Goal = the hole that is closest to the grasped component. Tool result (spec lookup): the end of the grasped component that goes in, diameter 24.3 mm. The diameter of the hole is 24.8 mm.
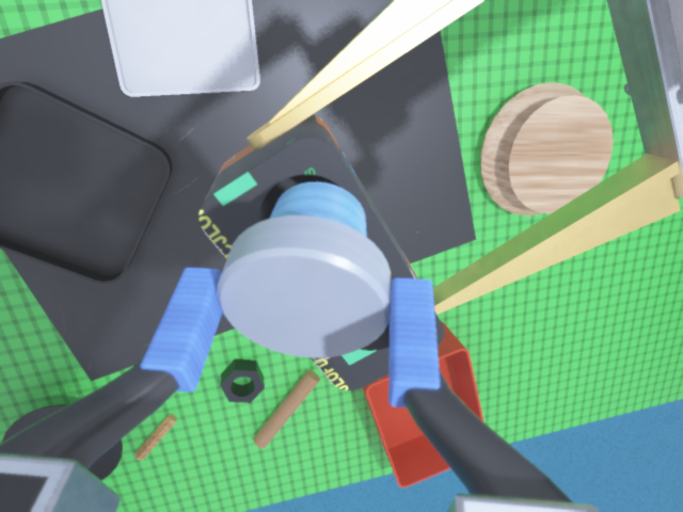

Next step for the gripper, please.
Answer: Swing the grasped component's tail end 12° right and 18° to the near side, pivoting on its leading end. Move the grasped component 3.2 mm left and 3.6 mm to the far side. Then push it straight in.
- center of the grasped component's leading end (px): [319, 219]
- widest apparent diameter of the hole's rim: 95 px
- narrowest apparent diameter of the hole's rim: 88 px
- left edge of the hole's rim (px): [259, 226]
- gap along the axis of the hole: 9.0 mm
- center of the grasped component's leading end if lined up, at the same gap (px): [308, 234]
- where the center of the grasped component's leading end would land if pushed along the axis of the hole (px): [317, 206]
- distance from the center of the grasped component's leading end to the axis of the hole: 4.8 mm
